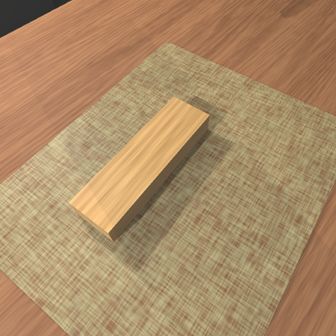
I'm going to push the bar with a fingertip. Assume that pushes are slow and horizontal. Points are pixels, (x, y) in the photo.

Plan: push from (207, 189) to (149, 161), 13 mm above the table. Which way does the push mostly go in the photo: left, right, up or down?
left

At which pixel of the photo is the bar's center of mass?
(146, 161)

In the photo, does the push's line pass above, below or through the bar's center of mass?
Through it

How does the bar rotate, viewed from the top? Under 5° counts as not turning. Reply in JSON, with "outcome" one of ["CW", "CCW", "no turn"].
{"outcome": "no turn"}
